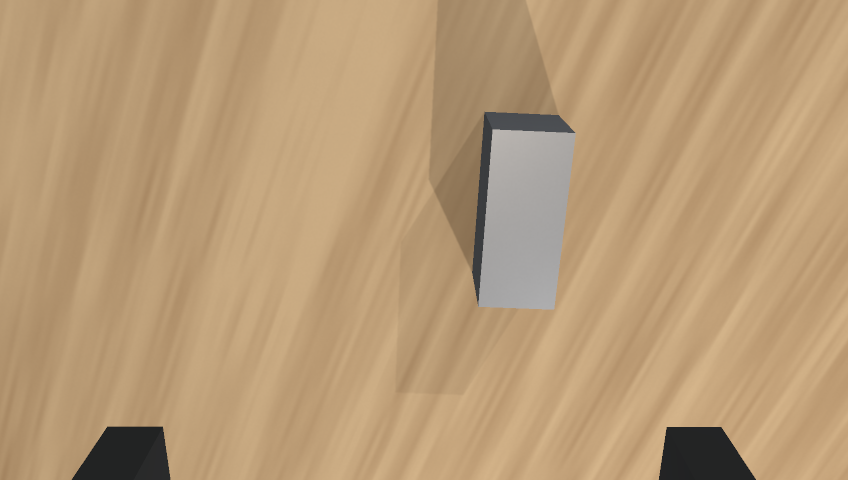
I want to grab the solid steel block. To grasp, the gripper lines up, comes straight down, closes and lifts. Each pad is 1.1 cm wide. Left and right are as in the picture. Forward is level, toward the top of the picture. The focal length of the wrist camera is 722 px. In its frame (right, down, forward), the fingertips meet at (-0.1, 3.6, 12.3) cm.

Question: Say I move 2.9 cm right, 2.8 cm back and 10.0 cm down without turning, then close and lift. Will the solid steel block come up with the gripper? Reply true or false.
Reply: false
